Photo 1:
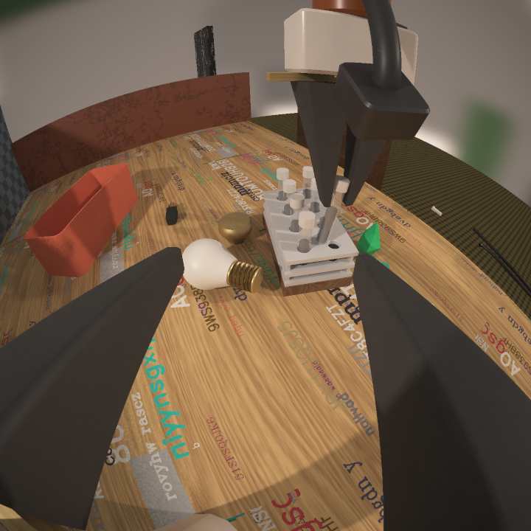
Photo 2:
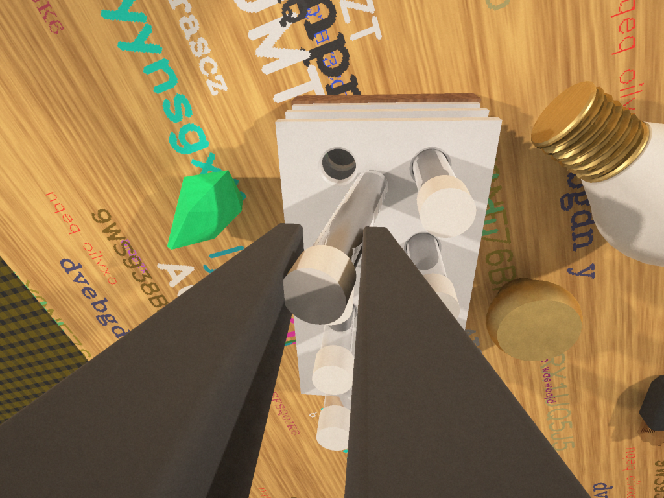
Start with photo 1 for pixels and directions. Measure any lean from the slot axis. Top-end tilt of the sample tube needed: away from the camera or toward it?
The top end needs tilting 4° toward the camera.

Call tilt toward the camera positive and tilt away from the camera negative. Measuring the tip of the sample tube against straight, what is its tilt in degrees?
+4°

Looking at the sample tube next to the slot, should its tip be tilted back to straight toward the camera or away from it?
Its tip should be tilted back away from the camera.

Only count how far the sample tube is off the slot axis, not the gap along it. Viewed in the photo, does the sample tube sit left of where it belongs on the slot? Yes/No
Yes

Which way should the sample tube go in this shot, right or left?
It should go right.

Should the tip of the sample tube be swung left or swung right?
It should be swung right.

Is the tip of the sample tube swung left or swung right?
It's swung left.

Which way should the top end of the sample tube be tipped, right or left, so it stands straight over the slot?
It should be tipped left.
